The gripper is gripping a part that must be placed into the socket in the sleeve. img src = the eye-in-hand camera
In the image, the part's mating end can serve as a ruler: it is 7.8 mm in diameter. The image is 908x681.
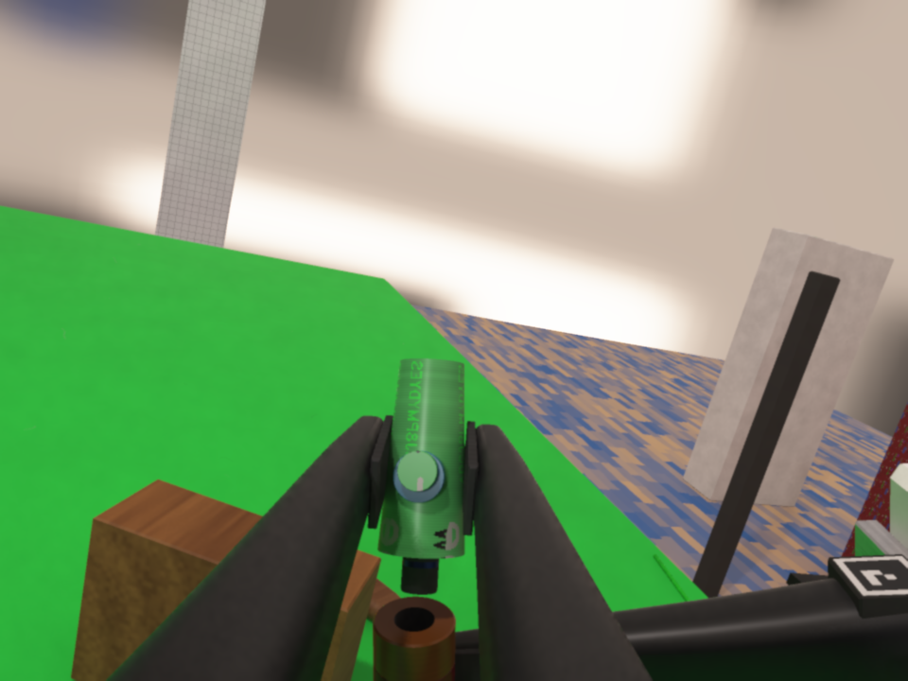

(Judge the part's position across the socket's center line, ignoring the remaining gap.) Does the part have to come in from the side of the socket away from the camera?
Yes
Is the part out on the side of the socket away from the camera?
Yes
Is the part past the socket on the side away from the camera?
Yes
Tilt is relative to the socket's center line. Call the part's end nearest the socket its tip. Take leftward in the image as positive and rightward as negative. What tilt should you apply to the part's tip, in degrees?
-3°
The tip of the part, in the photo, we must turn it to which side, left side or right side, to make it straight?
right
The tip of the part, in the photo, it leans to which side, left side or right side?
left
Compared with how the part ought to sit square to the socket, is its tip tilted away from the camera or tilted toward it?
Toward it
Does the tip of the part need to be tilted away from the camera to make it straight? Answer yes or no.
yes
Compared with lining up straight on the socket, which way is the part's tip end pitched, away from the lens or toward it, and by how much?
Toward the lens, 20°
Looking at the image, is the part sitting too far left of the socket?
No
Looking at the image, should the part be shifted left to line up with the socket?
Yes
